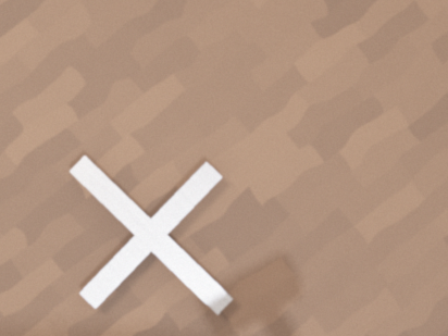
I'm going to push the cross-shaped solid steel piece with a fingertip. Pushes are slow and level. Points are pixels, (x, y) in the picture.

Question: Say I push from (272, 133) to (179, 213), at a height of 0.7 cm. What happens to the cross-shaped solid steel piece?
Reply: It slides along with almost no turn.
